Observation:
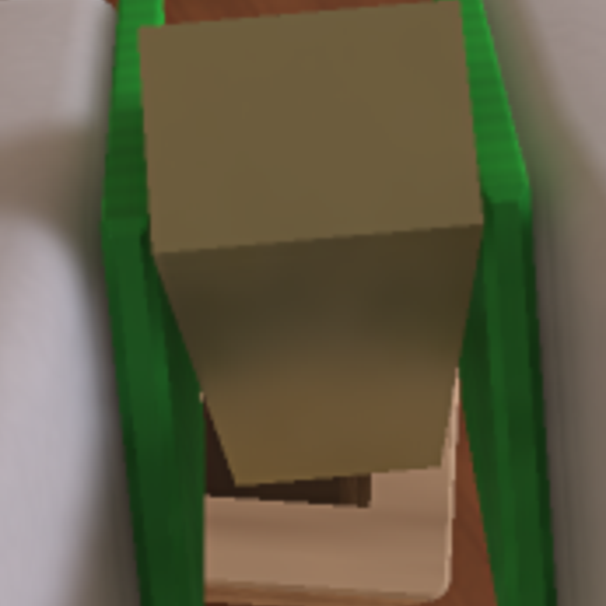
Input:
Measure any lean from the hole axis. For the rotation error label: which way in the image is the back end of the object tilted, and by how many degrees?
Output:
Left, 7°
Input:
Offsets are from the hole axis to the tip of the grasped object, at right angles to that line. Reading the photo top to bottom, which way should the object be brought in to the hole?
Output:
Toward the top
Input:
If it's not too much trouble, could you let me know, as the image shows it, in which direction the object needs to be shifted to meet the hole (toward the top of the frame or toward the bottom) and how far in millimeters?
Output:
Toward the top of the frame, 1 mm
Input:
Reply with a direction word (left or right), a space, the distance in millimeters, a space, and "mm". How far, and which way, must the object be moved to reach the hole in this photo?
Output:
right 1 mm
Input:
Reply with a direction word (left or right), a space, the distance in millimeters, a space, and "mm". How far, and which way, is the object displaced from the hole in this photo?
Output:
left 1 mm
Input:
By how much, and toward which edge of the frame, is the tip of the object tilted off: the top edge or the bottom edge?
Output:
3° toward the bottom edge
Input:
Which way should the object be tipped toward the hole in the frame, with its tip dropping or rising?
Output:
rising
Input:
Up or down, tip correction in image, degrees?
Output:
Up 3°
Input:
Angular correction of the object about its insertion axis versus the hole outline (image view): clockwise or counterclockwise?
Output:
clockwise
